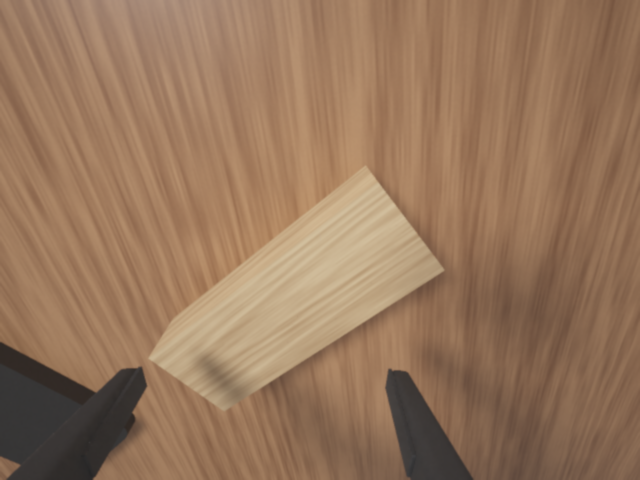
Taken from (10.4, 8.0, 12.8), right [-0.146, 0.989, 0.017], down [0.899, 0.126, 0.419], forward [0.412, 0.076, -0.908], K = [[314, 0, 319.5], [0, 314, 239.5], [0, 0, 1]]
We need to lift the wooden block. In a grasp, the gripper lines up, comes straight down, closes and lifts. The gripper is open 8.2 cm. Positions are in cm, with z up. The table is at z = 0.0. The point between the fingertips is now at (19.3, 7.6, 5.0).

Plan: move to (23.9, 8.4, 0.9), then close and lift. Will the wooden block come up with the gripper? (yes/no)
no

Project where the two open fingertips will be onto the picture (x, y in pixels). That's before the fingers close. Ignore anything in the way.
(207, 376) and (364, 377)

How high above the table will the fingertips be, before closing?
0.9 cm

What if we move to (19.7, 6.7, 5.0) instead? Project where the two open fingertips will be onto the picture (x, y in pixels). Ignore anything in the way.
(117, 380) and (357, 382)

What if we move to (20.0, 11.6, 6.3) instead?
(256, 433) and (508, 434)

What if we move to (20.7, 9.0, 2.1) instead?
(212, 347) and (396, 349)
